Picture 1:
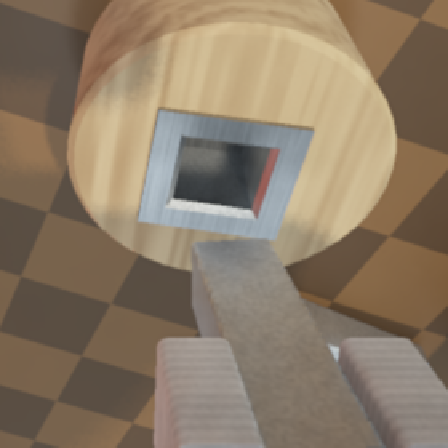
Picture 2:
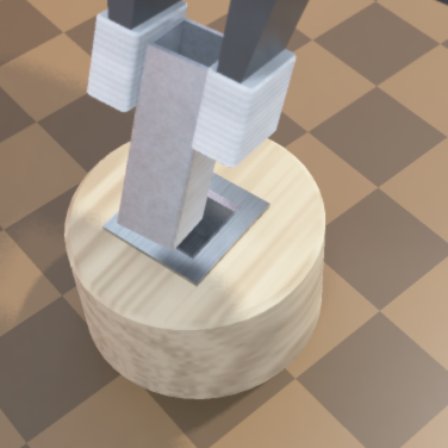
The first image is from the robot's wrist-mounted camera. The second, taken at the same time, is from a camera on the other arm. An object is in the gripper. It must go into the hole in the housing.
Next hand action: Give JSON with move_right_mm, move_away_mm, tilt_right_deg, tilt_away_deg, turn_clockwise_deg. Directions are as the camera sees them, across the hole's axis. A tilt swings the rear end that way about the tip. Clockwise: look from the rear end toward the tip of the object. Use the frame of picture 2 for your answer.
{"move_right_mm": 6.4, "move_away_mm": 10.9, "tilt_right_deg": -15, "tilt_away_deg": -9, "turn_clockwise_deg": 10}
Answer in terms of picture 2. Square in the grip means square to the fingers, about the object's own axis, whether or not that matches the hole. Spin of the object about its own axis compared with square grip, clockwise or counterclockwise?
Counterclockwise
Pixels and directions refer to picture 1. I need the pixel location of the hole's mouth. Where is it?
x=220, y=179
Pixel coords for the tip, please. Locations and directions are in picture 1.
x=230, y=274
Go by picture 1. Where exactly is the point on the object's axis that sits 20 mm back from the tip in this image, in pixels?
x=259, y=345
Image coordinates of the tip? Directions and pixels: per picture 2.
x=160, y=219
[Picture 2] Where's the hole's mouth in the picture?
x=187, y=214
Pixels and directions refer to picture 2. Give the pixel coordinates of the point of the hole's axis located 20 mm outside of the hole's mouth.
x=180, y=160
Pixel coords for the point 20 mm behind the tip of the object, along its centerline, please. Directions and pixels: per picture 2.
x=174, y=150
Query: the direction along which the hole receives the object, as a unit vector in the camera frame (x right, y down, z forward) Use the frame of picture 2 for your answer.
[0.03, 0.65, 0.76]
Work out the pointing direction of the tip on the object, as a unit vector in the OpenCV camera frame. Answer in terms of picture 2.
[-0.21, 0.77, 0.60]
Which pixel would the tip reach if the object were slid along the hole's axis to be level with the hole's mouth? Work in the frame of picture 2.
x=165, y=253
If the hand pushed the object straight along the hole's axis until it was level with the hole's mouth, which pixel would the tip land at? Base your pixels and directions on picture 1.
x=224, y=224
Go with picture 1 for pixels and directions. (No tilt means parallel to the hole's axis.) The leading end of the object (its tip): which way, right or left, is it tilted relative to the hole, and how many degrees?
Left, 9°
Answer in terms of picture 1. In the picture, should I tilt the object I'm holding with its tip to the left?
No
